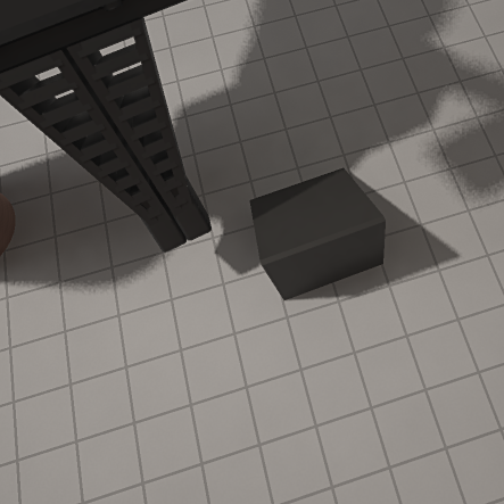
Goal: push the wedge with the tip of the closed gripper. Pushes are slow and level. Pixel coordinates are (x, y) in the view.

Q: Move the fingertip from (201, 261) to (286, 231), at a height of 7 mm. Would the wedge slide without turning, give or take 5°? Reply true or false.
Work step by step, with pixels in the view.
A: In the view, it goes mostly right.
The center of mass is at (317, 232). Projected to the push's height, it's at (319, 240).
The push's line passes above the center of mass.
Pushing right, above the center of mass, turns it clockwise.
Answer: false
